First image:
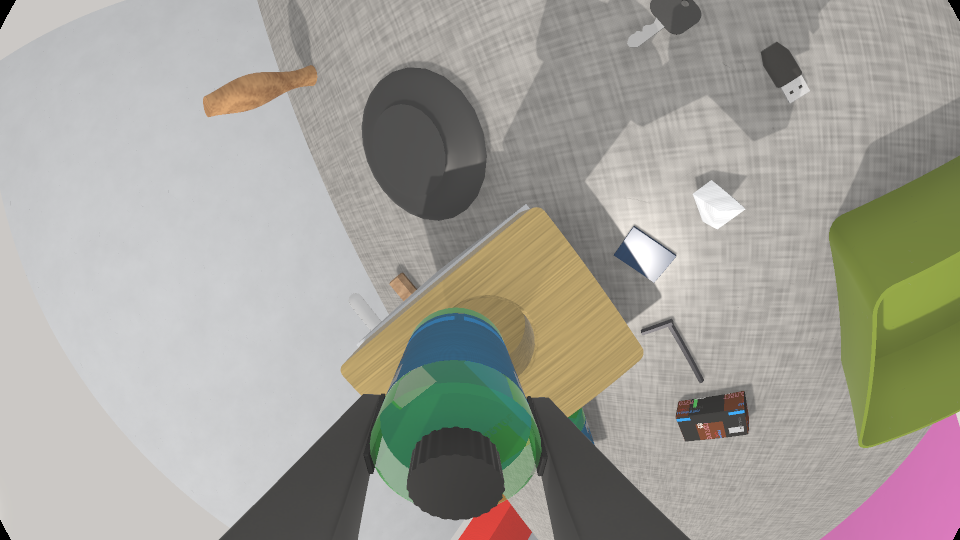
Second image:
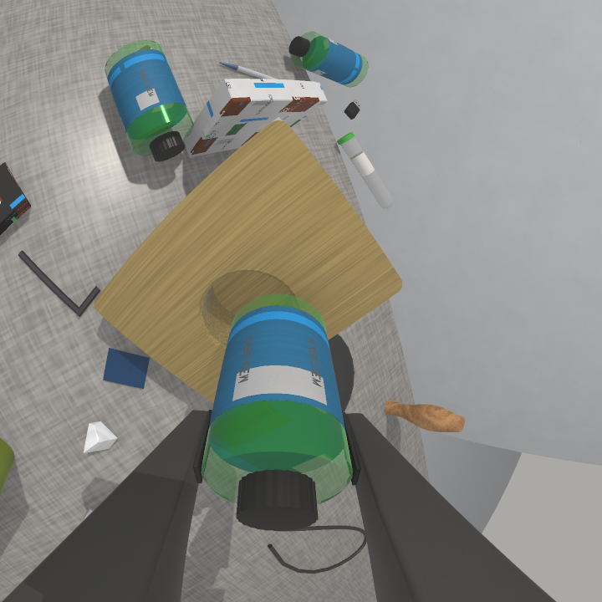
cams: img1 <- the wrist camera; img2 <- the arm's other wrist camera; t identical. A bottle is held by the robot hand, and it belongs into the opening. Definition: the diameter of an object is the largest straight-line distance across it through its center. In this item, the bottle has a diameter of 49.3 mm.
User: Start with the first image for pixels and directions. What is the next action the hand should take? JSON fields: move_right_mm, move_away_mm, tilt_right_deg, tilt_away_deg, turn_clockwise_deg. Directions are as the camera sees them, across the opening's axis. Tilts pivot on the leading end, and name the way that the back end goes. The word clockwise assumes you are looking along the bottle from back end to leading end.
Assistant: {"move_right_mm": 16.0, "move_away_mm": 1.0, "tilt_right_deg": -3, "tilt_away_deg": 0, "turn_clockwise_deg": 0}

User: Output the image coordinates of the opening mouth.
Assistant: x=486, y=346

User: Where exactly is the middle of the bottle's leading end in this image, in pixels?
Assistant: x=456, y=353

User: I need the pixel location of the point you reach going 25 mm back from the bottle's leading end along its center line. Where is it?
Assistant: x=456, y=374

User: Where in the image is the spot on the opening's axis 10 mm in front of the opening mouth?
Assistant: x=487, y=352

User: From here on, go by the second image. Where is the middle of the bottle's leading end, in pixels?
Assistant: x=278, y=333

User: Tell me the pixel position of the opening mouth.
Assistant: x=249, y=317

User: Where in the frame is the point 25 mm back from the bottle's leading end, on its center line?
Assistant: x=277, y=365

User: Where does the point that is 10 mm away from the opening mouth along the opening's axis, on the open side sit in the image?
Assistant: x=248, y=327

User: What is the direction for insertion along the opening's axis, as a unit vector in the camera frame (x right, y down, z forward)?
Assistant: [-0.09, -0.50, 0.86]

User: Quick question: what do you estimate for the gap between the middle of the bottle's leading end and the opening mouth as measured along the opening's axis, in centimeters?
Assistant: 1.43

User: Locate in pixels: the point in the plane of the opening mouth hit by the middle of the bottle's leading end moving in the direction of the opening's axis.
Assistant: x=277, y=318

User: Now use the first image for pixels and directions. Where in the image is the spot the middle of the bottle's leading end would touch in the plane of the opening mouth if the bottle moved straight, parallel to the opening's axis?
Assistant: x=457, y=344

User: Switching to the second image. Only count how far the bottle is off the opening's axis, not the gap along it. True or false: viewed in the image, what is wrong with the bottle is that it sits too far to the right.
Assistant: True

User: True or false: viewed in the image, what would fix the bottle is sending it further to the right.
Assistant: False
